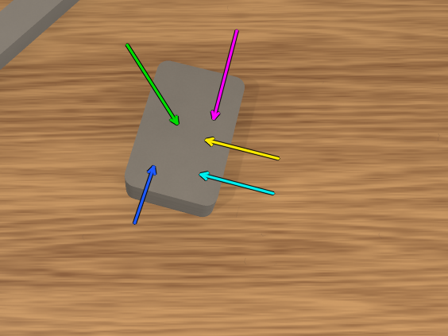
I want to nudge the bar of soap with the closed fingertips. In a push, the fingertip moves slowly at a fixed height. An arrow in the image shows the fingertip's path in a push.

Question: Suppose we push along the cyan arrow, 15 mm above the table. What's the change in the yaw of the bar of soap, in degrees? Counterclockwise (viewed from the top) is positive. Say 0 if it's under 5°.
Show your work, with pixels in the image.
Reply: The push goes from (273, 193) to (200, 174).
In the image, it goes mostly left.
The center of mass is at (185, 137).
The push's line passes below the center of mass.
Pushing left, below the center of mass, turns it clockwise.
Answer: -28
